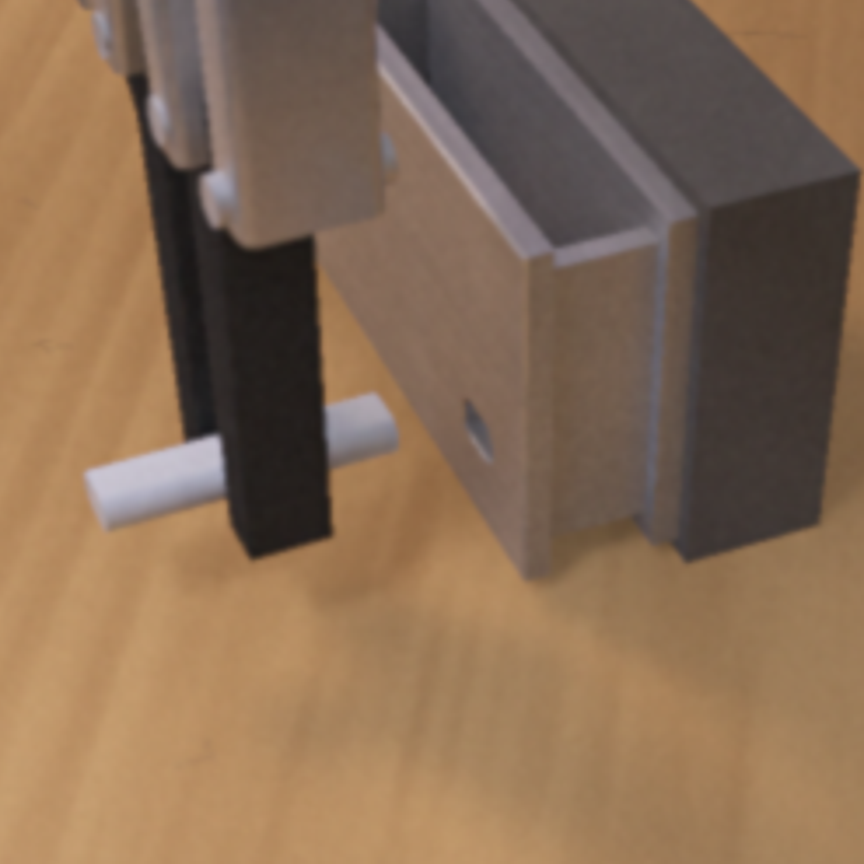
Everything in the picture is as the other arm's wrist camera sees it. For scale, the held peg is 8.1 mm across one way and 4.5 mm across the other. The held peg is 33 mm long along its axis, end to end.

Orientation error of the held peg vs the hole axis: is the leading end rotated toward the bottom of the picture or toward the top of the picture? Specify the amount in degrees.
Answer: 1° up

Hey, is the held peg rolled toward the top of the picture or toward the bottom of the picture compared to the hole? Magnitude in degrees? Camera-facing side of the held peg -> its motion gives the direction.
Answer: 2° up

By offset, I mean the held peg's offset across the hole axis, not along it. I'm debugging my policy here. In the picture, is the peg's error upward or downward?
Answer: Upward

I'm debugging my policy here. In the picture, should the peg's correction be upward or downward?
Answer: Downward

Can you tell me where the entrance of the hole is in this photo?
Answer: (477, 430)

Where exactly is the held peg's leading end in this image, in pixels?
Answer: (385, 422)

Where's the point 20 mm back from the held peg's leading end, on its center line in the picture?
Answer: (210, 470)

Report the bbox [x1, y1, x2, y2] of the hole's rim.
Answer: [463, 400, 492, 461]

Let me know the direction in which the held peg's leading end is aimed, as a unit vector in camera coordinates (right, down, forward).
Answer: [0.93, -0.28, 0.26]

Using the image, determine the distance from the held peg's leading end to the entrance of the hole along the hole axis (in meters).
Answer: 0.0104

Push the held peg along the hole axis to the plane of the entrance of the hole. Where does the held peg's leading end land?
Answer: (474, 398)

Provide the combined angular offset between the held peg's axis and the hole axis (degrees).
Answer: 1
